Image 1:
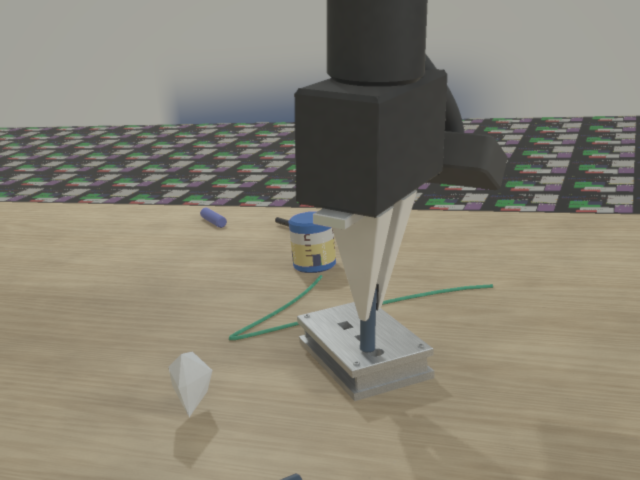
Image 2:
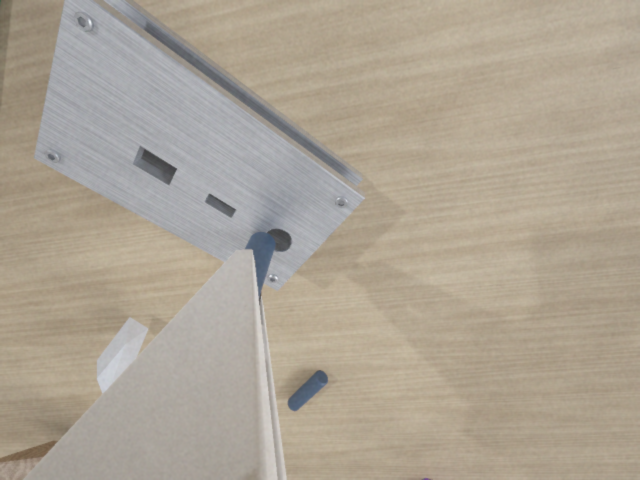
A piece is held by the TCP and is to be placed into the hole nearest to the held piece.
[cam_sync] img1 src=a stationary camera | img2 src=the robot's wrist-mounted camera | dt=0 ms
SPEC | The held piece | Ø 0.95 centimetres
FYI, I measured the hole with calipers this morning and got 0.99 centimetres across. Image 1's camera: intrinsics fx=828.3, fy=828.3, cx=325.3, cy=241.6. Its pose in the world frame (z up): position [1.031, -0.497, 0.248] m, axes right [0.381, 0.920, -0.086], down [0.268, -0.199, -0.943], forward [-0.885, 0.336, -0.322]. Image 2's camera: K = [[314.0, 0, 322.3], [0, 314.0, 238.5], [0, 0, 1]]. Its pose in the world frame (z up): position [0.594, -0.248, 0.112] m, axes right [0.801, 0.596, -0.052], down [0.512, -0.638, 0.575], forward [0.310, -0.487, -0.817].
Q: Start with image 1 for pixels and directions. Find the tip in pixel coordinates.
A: [367, 350]
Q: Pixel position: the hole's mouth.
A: [375, 352]
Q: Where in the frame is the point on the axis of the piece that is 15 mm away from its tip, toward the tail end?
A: [367, 326]
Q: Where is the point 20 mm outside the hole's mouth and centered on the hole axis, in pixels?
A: [373, 322]
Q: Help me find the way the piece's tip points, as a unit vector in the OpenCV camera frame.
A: [-0.01, 0.97, 0.23]
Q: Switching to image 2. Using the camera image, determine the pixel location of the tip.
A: [262, 242]
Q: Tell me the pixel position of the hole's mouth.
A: [277, 240]
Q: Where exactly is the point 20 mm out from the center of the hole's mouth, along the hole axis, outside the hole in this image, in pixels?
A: [266, 278]
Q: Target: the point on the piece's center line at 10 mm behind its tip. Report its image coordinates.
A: [257, 256]
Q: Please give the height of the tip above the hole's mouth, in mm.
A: 0.7 mm
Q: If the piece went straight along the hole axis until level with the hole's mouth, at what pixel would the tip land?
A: [263, 241]
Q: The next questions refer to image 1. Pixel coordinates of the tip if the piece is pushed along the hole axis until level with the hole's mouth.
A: [367, 351]
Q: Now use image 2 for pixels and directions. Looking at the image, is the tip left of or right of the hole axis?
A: Left
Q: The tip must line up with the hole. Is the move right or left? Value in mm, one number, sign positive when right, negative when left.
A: +4.9
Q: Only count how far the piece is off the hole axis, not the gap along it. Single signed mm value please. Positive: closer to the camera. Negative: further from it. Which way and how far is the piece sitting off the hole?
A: -2.4
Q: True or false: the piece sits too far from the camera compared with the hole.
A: True
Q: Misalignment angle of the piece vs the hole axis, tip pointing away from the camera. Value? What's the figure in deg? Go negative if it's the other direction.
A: +7.5
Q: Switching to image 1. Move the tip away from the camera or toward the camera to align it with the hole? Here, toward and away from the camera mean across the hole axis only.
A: Toward
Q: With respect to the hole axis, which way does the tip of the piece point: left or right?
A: Left
